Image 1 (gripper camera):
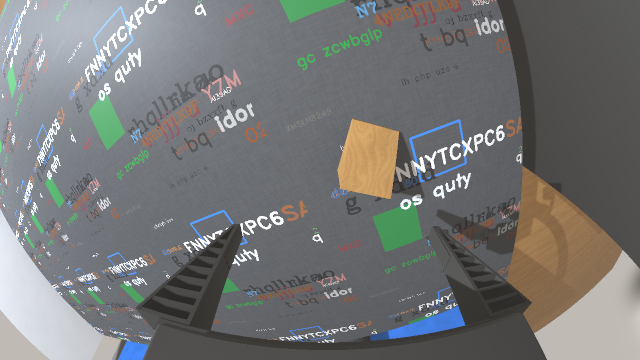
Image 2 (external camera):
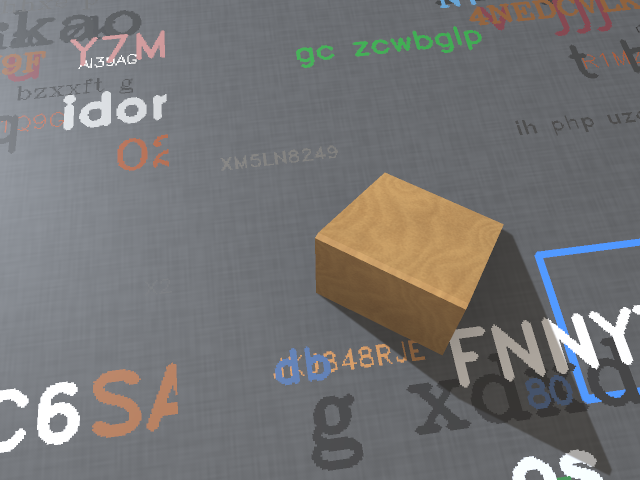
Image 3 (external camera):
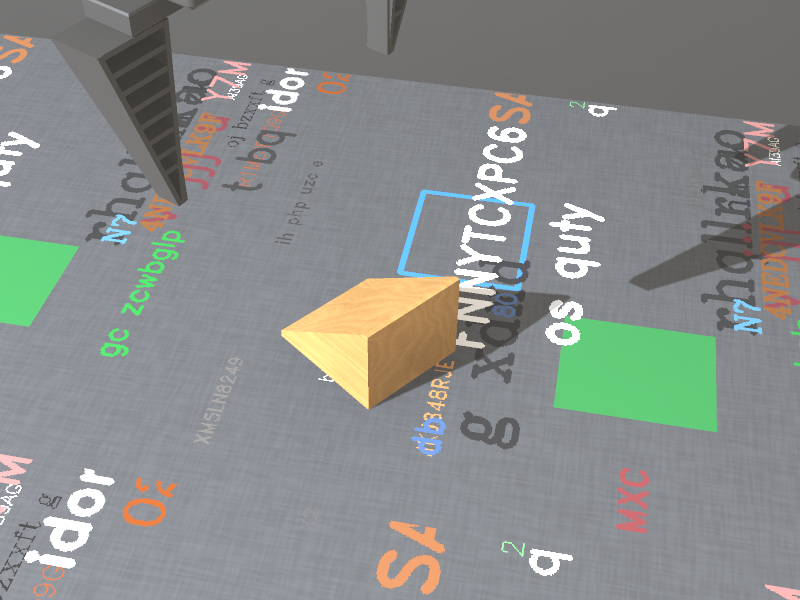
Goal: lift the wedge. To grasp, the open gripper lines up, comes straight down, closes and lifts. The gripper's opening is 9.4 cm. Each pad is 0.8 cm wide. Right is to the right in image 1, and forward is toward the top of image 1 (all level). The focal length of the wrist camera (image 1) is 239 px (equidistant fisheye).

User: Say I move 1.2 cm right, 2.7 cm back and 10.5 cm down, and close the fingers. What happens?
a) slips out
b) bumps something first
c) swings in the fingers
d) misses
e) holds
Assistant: a
